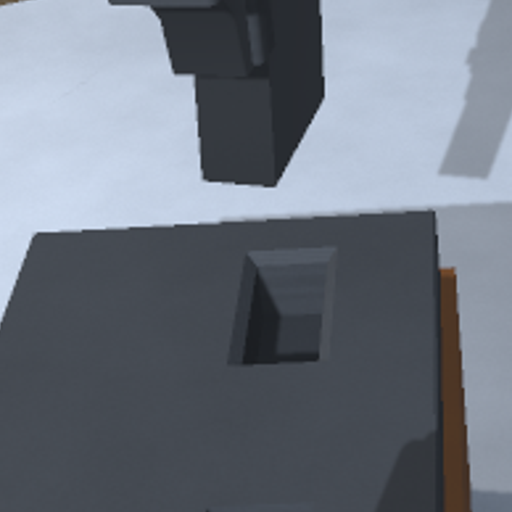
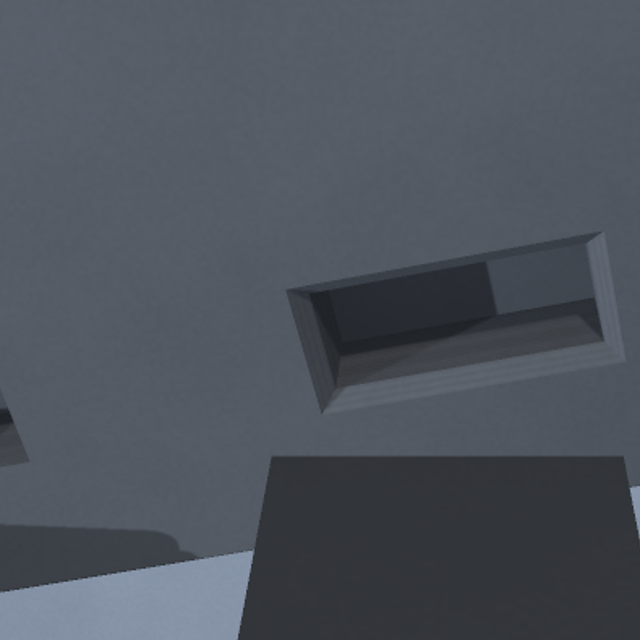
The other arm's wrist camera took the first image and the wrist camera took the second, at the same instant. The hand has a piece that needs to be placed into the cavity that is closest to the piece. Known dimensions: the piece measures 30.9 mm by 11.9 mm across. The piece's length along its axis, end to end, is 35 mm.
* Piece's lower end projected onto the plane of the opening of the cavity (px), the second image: [447, 331]
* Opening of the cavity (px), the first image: [284, 303]
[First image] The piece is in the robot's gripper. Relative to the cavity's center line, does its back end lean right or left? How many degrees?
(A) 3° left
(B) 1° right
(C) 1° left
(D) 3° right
D
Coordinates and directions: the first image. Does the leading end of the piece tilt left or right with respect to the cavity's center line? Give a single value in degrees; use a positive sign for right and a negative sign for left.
-3
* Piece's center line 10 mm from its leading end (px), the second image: [447, 585]
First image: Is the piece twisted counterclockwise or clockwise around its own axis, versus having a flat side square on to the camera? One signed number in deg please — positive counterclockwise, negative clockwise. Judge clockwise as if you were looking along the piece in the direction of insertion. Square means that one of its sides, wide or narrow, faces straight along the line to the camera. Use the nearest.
-18
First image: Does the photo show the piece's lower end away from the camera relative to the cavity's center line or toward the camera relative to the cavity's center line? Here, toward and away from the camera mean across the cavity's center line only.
Toward
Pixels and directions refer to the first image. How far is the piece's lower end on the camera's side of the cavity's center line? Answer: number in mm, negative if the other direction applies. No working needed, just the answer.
1.3
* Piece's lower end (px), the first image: [265, 138]
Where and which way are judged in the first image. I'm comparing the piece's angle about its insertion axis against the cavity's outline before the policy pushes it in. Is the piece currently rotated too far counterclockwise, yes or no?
No.
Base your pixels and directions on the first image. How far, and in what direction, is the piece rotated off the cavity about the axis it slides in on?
12 degrees clockwise
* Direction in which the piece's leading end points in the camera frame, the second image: [0.00, -0.48, 0.88]
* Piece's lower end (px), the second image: [447, 507]
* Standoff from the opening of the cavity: 32.8 mm
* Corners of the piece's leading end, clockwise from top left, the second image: [271, 455], [623, 454], [614, 558], [280, 558]
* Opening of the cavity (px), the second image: [458, 326]
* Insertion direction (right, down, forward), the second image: [0.00, -0.43, 0.90]
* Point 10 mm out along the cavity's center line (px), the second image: [458, 371]
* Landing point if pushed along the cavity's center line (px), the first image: [286, 307]
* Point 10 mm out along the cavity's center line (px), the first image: [278, 253]
